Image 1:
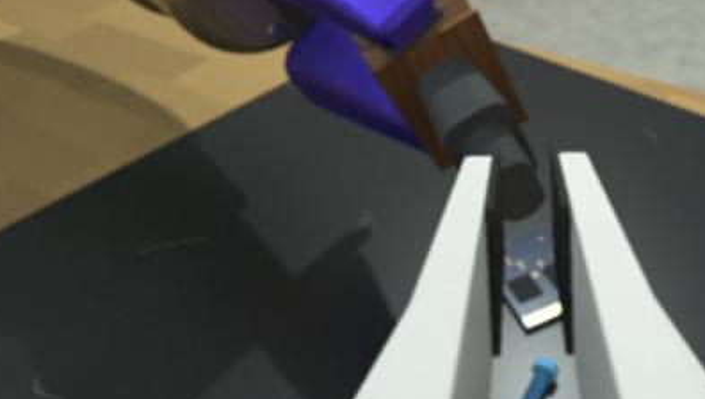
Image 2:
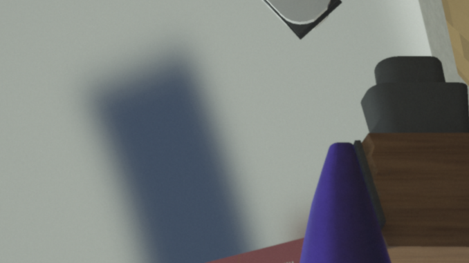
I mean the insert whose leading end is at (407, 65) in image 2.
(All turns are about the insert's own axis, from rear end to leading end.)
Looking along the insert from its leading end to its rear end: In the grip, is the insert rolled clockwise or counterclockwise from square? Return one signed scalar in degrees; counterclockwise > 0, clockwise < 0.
-2
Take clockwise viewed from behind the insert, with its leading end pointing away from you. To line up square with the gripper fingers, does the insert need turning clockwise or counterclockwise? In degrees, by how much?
clockwise, 2 deg
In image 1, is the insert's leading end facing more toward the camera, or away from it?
toward
